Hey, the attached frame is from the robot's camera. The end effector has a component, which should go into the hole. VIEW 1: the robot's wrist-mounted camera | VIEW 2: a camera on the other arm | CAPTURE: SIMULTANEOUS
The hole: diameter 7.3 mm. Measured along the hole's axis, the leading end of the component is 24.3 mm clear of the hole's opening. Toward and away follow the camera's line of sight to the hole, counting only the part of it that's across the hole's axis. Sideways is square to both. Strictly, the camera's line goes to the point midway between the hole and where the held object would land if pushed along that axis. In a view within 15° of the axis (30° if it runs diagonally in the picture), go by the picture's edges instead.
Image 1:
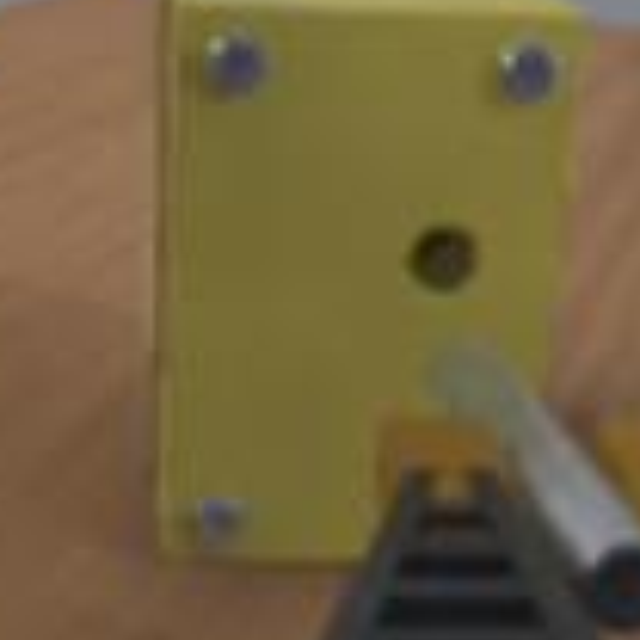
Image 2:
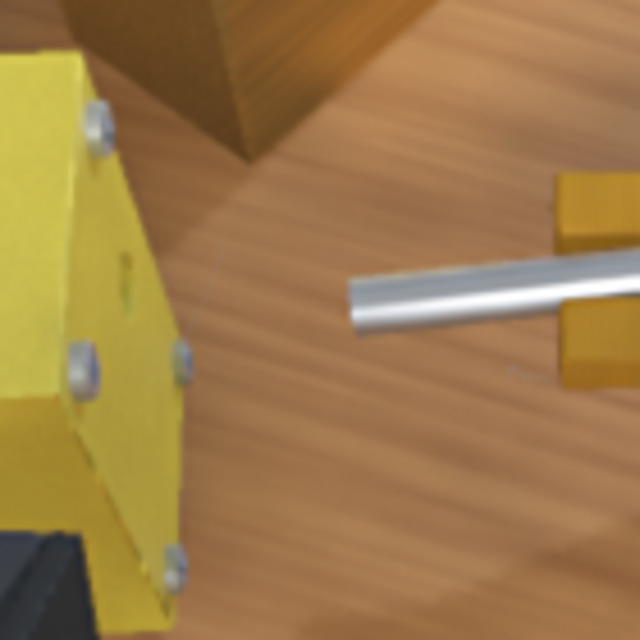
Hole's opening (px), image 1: (443,262)
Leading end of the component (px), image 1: (459,370)
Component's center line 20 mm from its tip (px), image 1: (517,444)
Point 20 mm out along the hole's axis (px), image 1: (481,323)
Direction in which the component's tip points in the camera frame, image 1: [-0.09, -0.36, 0.93]
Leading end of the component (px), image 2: (353,308)
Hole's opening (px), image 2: (127,285)
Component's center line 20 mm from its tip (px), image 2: (530,289)
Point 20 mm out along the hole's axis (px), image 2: (311,276)
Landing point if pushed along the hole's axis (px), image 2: (132,319)
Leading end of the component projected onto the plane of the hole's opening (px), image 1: (416,290)
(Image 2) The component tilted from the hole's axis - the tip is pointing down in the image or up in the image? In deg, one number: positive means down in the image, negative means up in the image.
3
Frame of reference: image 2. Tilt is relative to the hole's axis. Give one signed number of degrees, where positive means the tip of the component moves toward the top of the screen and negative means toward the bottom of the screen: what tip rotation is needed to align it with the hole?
3
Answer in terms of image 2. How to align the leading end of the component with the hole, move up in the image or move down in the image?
Up
